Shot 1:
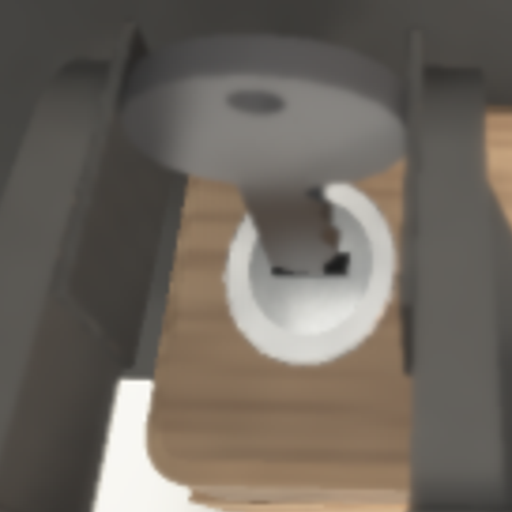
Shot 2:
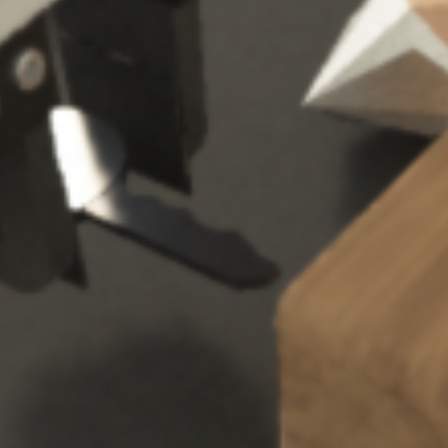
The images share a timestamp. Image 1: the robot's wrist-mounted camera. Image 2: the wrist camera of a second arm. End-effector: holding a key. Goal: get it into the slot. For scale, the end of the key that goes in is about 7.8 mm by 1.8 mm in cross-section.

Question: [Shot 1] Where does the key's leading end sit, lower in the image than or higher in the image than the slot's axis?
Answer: Lower

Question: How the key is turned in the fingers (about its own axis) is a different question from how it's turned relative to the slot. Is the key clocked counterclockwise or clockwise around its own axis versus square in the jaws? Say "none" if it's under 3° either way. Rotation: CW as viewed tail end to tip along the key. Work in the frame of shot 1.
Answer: none

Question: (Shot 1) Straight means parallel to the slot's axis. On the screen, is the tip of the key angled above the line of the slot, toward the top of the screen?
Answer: No

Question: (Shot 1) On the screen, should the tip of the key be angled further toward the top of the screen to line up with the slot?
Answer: Yes
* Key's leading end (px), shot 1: (312, 264)
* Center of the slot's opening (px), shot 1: (310, 263)
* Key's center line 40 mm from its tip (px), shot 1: (263, 98)
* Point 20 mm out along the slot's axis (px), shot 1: (291, 212)
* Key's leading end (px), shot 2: (274, 276)
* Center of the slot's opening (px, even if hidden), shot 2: (340, 334)
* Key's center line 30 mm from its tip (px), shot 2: (85, 187)
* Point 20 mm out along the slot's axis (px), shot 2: (208, 267)
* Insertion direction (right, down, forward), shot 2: [0.81, 0.47, -0.35]
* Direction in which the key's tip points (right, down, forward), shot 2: [0.81, 0.45, -0.38]
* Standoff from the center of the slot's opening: 11 mm
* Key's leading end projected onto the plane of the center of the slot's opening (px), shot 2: (347, 313)
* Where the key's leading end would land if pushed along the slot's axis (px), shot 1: (321, 288)

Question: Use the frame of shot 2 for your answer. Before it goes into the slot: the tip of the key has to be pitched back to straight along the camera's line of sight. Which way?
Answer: Away from the lens

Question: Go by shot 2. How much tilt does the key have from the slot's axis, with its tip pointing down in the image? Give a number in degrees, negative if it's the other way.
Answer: -1
